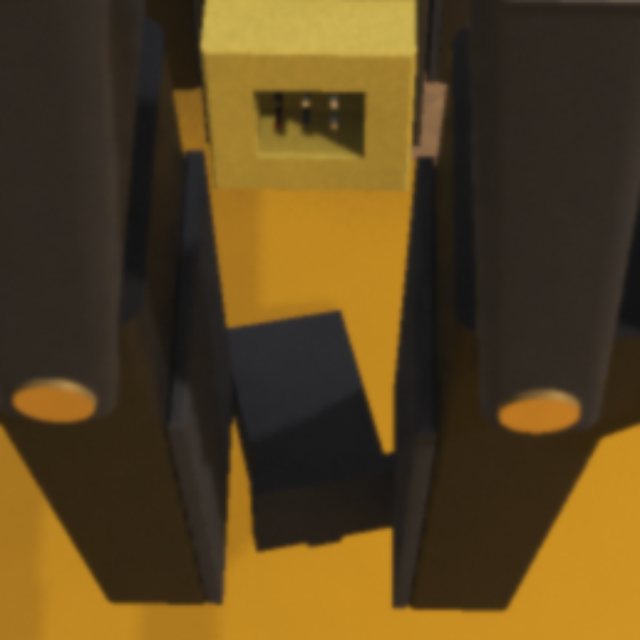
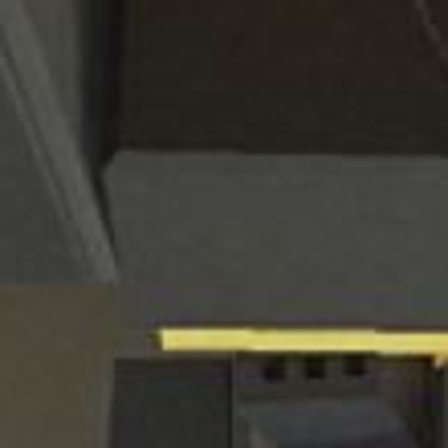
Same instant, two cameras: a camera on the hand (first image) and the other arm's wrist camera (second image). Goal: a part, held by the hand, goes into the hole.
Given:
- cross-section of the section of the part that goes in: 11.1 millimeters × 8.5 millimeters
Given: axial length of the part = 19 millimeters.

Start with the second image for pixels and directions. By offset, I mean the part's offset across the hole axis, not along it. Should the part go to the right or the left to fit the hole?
It should go to the right.
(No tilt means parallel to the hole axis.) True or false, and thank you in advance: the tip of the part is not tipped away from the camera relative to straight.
True
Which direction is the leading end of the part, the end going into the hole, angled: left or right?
left
